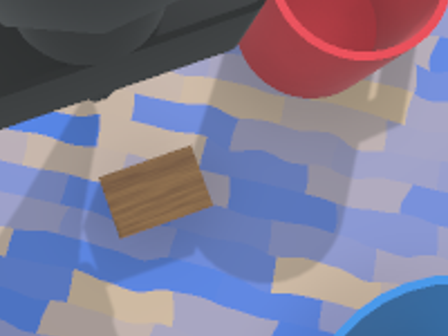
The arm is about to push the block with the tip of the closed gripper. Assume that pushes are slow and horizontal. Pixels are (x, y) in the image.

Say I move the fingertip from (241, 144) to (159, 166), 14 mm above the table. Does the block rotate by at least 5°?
Yes
